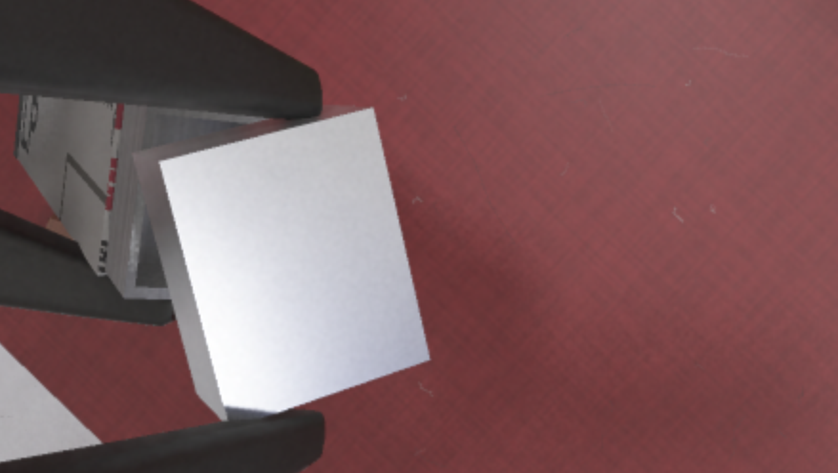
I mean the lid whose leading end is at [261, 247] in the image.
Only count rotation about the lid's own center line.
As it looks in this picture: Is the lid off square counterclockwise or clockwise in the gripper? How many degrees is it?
counterclockwise, 15°
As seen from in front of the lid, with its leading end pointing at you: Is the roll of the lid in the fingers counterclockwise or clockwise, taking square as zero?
clockwise
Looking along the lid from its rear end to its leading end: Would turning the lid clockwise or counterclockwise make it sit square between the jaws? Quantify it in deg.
clockwise, 15°
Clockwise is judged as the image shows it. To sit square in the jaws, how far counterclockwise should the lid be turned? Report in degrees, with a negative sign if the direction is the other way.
-15
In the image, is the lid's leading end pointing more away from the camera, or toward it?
away
